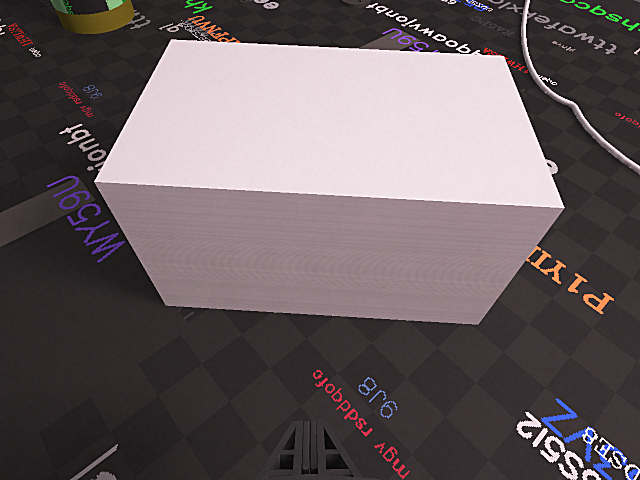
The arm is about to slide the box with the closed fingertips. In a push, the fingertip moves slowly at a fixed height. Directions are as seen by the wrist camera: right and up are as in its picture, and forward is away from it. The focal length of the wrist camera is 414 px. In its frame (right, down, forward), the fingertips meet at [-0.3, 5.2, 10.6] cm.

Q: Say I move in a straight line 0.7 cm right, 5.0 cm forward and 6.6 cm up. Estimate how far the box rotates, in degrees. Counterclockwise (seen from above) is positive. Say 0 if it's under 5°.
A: 0

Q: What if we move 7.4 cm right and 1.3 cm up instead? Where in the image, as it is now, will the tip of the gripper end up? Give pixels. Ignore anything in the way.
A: [598, 391]

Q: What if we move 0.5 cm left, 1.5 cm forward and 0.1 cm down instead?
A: [292, 420]
